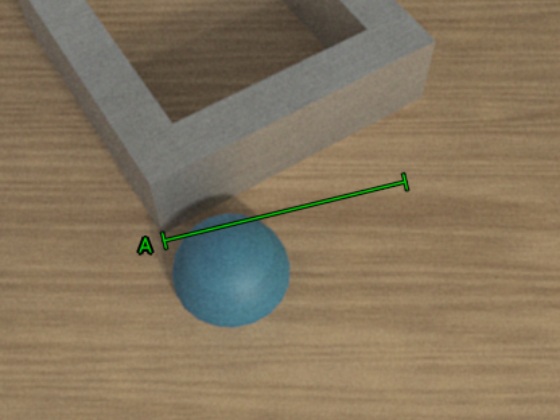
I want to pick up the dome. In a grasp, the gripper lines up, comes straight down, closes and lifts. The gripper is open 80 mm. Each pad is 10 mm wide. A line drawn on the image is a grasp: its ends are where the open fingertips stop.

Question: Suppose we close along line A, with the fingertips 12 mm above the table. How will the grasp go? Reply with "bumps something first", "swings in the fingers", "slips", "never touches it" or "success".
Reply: slips
